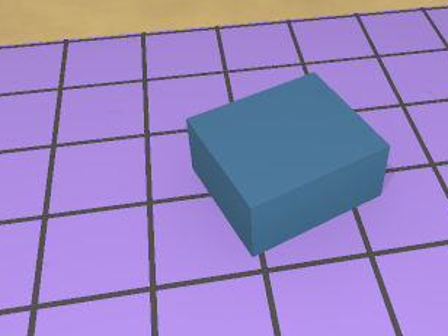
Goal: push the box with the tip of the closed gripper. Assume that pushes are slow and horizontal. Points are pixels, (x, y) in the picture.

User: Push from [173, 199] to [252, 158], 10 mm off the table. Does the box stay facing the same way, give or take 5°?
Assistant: No.
